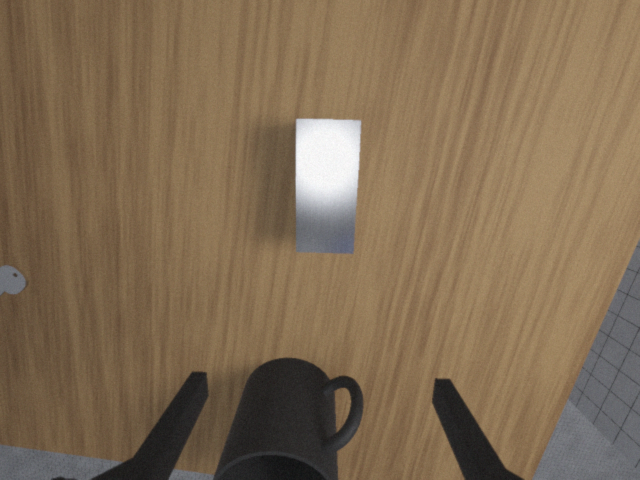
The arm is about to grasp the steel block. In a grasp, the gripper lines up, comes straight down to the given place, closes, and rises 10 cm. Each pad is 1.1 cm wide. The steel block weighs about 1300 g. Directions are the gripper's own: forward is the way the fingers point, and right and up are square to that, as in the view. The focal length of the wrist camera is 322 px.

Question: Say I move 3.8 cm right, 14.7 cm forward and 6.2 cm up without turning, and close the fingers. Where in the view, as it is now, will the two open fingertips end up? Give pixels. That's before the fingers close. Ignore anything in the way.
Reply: (317, 186) and (430, 188)

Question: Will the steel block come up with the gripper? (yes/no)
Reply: no

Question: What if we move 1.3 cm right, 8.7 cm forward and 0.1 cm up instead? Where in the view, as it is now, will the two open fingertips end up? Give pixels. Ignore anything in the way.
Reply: (275, 289) and (410, 292)

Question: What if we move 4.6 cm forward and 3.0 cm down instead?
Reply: (241, 371) and (399, 375)

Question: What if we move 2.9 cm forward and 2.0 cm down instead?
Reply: (231, 376) and (409, 381)

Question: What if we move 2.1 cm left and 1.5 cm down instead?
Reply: (158, 413) and (375, 420)

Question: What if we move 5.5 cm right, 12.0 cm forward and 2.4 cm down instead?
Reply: (337, 303) and (451, 306)

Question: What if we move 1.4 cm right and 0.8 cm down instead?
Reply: (244, 401) and (467, 407)

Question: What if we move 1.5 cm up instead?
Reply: (204, 349) and (437, 356)
